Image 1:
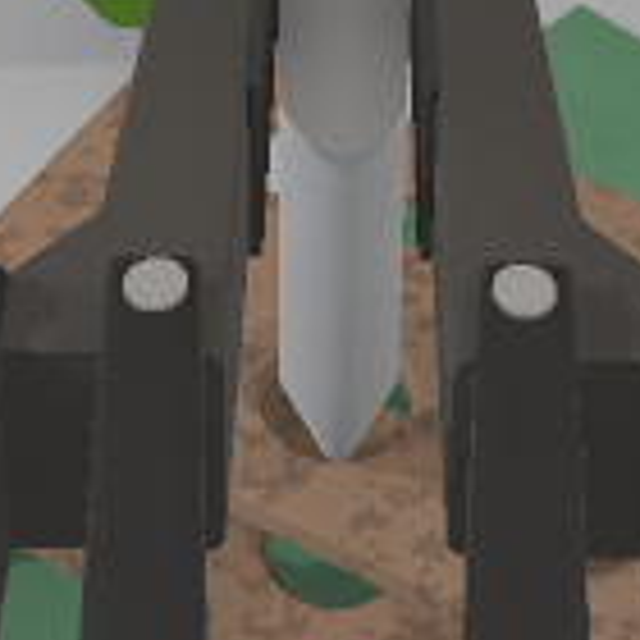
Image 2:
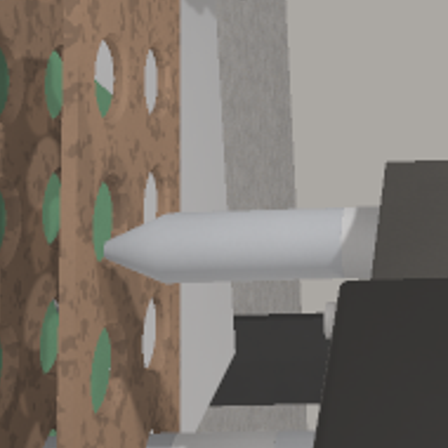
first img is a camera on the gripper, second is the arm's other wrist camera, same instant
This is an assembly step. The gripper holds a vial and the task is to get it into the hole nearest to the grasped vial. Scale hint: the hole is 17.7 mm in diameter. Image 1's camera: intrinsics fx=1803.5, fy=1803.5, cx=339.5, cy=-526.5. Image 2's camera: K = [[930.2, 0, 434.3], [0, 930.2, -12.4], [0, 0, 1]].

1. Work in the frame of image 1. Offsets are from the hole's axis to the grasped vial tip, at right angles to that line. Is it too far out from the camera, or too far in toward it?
Too far in toward the camera, 10.1 mm.
